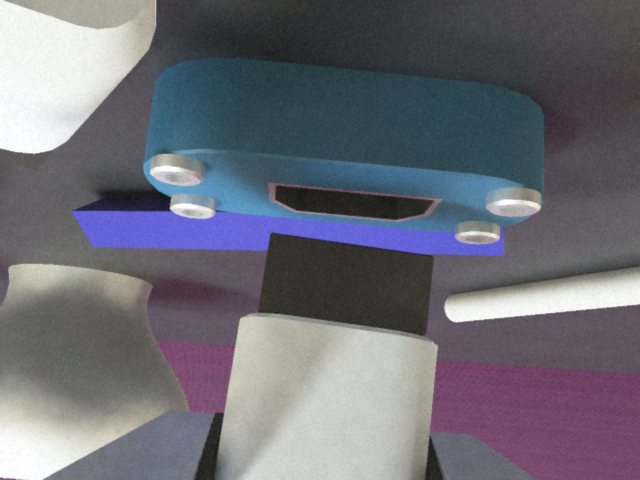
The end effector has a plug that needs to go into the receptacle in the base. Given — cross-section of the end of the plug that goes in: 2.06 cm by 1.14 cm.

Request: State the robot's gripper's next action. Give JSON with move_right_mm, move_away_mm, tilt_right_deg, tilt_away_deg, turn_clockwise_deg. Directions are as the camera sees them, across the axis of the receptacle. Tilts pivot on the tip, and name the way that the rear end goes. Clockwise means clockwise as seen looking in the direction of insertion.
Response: {"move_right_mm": -0.2, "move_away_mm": 2.4, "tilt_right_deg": 3, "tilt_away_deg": 2, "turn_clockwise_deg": 1}
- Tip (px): (348, 253)
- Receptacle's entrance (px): (350, 204)
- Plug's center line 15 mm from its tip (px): (333, 367)
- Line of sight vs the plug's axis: 76°
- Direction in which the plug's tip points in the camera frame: [0.14, -0.96, 0.25]

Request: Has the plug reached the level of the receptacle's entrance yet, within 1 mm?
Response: No
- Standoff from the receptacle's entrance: 7.5 mm
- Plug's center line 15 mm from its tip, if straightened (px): (340, 368)
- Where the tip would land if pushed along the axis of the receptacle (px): (352, 199)
